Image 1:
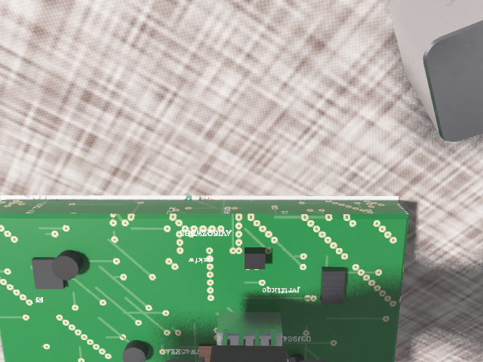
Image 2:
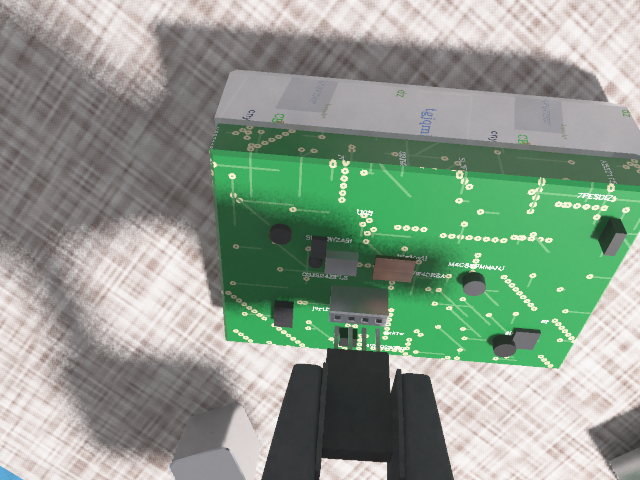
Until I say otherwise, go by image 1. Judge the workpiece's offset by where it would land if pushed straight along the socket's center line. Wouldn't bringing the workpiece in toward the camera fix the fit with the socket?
No
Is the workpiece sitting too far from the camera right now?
No
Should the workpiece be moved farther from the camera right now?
Yes
